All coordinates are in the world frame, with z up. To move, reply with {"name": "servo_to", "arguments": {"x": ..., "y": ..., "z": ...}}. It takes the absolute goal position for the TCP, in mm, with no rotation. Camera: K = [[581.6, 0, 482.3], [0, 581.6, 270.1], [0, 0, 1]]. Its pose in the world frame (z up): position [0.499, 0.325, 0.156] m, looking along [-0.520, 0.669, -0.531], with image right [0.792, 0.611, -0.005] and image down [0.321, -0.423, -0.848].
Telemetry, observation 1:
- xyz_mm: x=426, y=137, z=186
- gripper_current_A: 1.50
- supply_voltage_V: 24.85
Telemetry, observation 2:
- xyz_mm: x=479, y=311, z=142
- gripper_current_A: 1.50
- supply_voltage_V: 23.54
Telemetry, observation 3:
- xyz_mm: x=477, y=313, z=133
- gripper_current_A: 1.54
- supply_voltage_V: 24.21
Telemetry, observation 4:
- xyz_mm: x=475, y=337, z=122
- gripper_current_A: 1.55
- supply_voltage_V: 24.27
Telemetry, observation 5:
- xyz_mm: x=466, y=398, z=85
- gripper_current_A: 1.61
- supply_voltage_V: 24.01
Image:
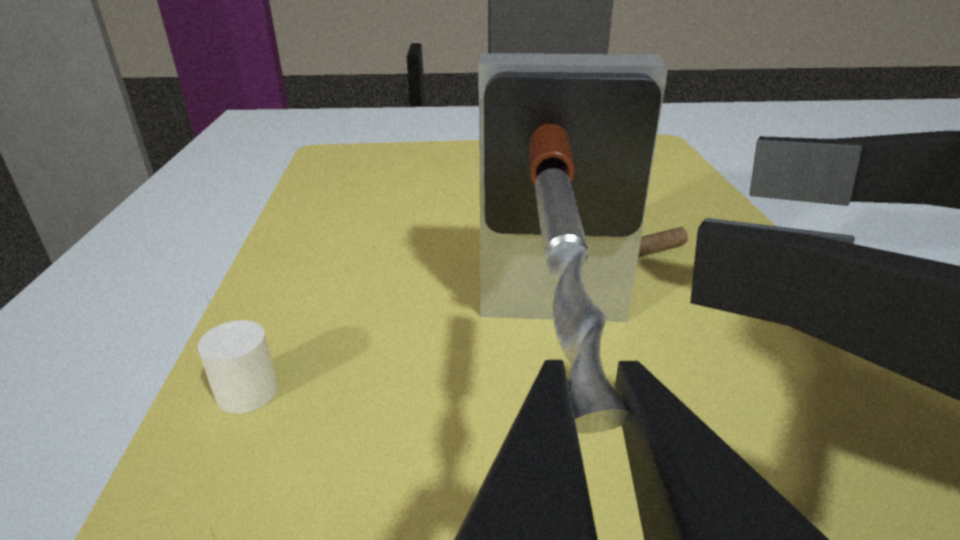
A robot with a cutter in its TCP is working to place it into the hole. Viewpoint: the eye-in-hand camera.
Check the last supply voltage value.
24.01 V
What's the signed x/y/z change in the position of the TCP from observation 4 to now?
x=-9, y=61, z=-37
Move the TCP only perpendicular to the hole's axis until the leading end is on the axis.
{"name": "servo_to", "arguments": {"x": 466, "y": 398, "z": 83}}
